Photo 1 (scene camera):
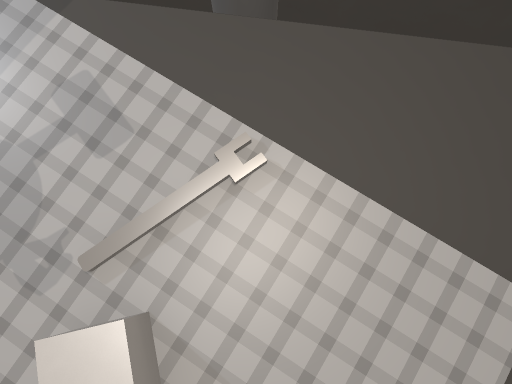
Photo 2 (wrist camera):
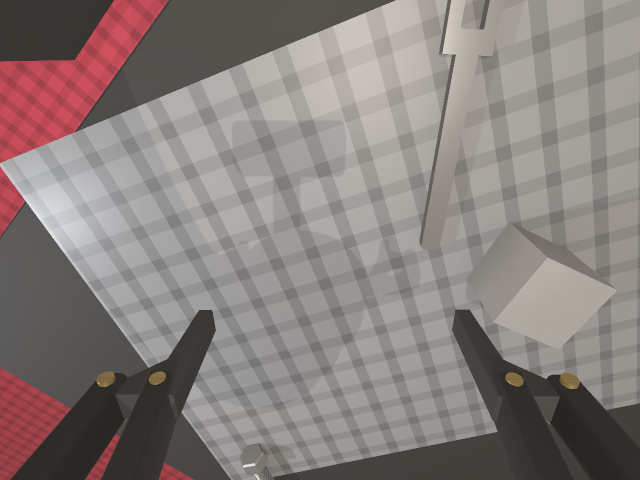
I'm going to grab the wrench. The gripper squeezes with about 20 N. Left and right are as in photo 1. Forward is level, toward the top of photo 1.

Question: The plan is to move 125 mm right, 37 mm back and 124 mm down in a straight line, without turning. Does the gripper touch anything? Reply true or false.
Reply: false
